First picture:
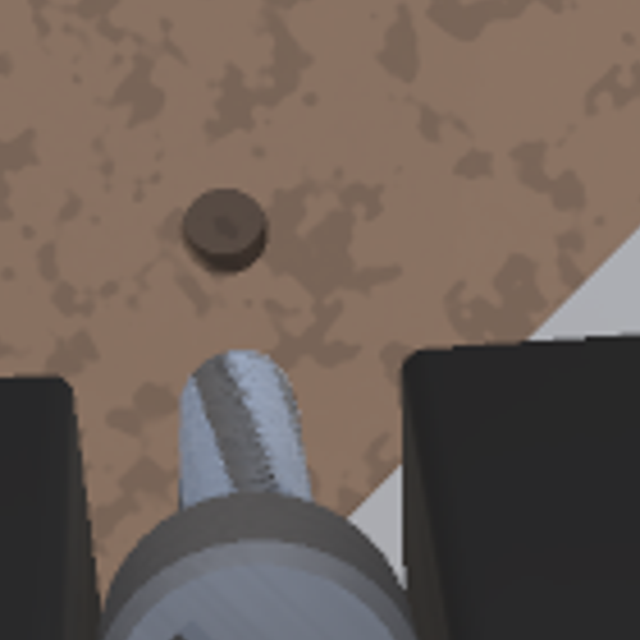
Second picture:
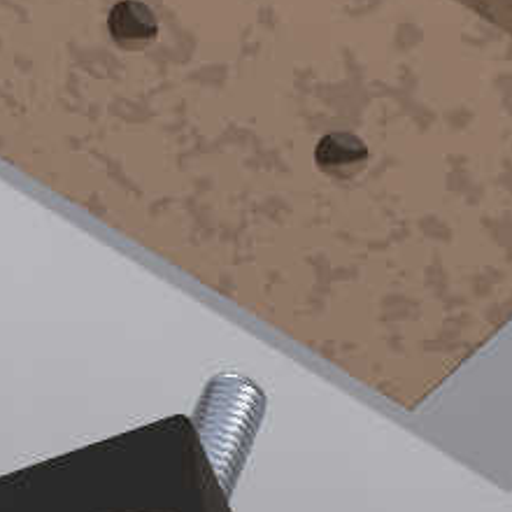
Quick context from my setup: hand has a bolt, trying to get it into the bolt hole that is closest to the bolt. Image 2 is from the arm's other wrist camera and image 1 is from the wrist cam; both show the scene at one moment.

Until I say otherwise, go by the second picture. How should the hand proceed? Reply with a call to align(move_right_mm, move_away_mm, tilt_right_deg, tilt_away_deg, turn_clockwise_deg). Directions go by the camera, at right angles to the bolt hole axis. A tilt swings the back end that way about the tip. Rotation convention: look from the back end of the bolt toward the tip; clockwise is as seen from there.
align(0.1, 0.0, 0, 0, 0)
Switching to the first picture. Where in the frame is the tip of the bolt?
(238, 405)
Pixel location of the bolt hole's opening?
(224, 231)
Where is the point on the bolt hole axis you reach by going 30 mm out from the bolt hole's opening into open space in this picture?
(233, 359)
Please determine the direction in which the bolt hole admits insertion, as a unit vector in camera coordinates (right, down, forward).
[0.02, -0.13, 0.99]
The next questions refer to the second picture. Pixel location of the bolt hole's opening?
(341, 155)
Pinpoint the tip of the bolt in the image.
(235, 396)
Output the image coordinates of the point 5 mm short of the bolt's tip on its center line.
(216, 440)
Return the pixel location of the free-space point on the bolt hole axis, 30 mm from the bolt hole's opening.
(263, 335)
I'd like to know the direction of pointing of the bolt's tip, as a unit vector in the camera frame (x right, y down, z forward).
[0.38, -0.64, 0.67]
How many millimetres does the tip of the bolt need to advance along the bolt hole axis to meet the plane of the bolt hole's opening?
37.8 mm
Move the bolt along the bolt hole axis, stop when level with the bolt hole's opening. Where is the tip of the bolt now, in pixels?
(340, 154)
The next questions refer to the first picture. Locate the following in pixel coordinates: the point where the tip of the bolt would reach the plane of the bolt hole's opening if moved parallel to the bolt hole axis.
(226, 230)
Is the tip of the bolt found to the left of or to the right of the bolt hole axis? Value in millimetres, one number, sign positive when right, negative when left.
0.1
